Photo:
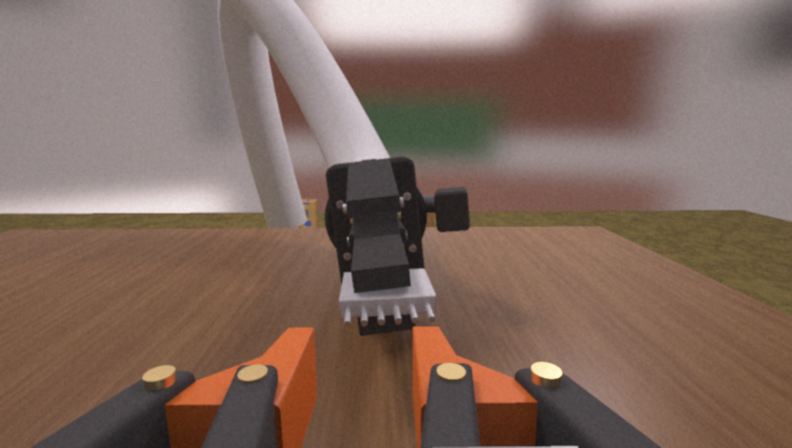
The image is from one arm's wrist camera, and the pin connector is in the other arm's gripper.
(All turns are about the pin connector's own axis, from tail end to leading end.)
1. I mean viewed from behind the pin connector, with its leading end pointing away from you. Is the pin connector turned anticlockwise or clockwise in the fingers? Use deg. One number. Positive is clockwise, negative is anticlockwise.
-4
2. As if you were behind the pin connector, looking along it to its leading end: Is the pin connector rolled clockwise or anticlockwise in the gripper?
anticlockwise
